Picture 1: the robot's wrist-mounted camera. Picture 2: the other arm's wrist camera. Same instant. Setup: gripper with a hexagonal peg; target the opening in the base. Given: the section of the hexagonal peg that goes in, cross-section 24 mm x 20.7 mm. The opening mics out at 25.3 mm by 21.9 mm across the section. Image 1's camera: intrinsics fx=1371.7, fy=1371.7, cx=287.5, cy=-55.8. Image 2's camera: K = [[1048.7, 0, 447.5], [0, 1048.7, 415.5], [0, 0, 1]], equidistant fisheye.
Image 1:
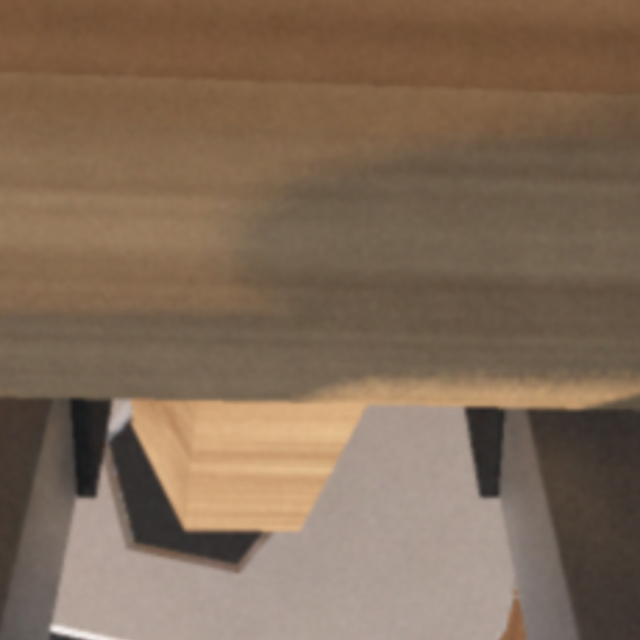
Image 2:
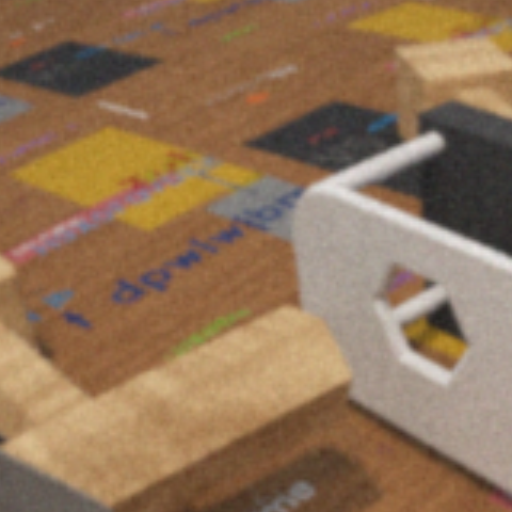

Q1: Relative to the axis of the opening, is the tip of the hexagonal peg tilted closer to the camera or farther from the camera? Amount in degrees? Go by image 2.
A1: 3° closer
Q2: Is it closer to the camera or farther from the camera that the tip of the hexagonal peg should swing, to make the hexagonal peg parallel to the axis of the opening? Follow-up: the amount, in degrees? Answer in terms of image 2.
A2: 3° farther
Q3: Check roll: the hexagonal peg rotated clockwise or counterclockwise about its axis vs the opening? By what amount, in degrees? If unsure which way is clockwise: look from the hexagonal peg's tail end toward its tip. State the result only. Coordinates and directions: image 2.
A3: 11° counterclockwise
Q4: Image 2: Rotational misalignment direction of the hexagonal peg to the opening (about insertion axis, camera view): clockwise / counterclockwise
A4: counterclockwise
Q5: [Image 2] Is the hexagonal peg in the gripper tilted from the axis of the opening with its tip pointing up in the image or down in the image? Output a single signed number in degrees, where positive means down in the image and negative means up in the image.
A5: 3
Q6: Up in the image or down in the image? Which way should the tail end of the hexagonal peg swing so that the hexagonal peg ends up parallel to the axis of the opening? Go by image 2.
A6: down
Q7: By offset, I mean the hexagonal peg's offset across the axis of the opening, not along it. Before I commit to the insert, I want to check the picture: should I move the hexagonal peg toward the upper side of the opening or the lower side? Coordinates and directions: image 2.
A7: Move it toward the lower side in the picture.
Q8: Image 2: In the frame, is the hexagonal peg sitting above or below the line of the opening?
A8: Above
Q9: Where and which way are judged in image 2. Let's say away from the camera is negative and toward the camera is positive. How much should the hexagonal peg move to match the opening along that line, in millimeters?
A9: +3.7 mm
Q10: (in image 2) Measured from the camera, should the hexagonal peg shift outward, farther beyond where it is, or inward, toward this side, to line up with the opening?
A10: Inward
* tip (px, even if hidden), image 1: [243, 428]
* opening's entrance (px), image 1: [205, 457]
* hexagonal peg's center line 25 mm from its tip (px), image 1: [257, 367]
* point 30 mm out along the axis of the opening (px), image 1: [191, 392]
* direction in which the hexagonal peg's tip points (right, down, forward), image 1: [-0.08, 0.53, 0.85]
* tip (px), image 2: [318, 359]
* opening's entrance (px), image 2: [419, 324]
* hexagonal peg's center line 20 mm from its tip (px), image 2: [231, 404]
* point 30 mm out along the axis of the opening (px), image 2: [305, 393]
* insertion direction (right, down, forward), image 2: [0.69, -0.47, 0.56]
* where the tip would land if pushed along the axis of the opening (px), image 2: [400, 311]
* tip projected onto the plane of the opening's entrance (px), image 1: [248, 472]
